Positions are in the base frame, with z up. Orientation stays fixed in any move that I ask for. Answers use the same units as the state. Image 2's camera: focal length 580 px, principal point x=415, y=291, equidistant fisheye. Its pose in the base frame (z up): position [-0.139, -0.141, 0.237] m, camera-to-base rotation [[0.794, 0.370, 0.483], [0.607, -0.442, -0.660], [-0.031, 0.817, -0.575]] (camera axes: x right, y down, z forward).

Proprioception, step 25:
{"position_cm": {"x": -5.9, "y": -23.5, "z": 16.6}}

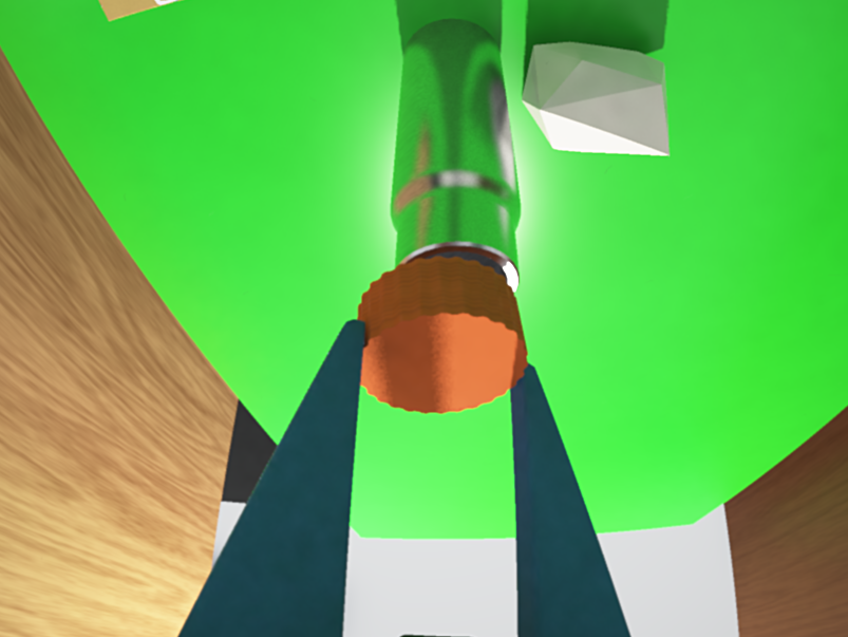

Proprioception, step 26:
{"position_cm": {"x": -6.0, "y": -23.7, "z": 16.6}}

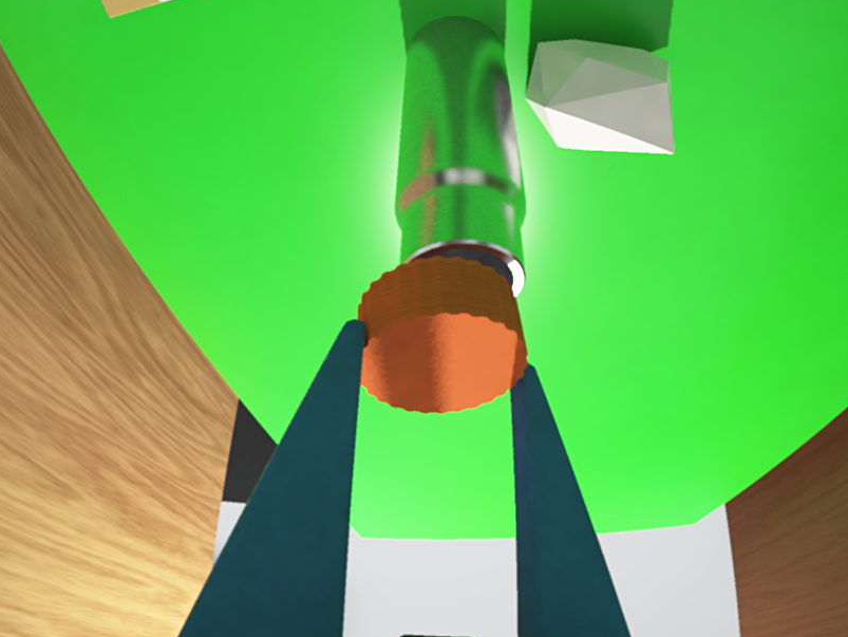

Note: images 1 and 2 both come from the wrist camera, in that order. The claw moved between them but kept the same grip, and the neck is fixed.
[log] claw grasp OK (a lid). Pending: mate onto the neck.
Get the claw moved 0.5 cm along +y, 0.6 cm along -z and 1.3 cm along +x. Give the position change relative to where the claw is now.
{"x": 1.3, "y": 0.5, "z": -0.6}

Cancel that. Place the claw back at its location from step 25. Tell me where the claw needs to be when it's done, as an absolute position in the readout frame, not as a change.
{"x": -5.9, "y": -23.5, "z": 16.6}
